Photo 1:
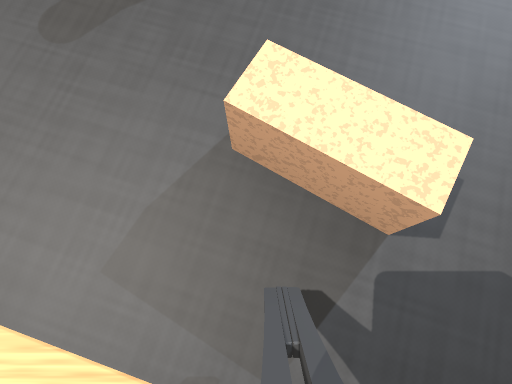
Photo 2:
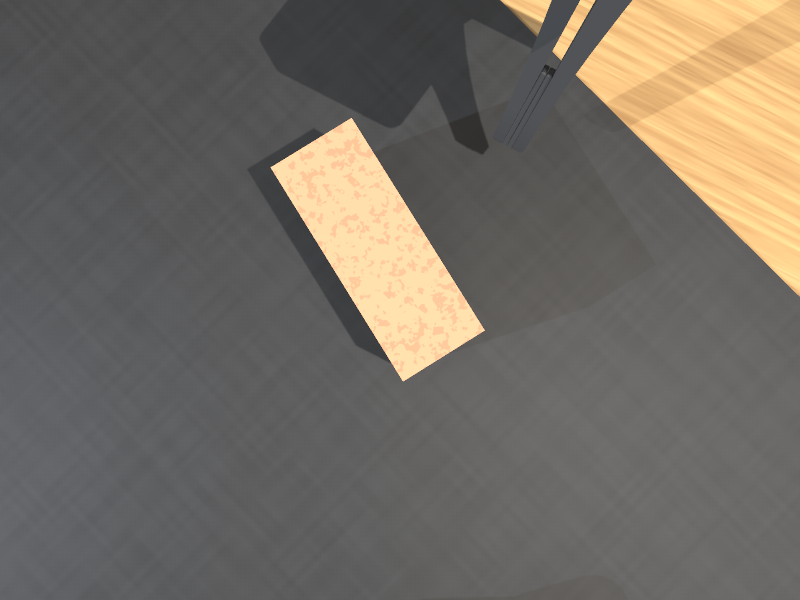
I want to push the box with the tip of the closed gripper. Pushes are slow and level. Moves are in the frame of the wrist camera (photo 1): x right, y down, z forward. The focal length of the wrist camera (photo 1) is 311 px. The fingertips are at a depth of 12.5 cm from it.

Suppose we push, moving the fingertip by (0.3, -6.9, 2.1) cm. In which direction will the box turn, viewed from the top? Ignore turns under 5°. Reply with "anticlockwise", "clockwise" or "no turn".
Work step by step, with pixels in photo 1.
The push goes from (281, 291) to (284, 129).
In photo 1, it goes mostly up.
The center of mass is at (332, 144).
The push's line passes left of the center of mass.
Pushing up, left of the center of mass, turns it clockwise.
Answer: clockwise

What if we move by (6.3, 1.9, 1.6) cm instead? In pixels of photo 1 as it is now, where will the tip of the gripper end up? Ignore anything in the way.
(417, 322)
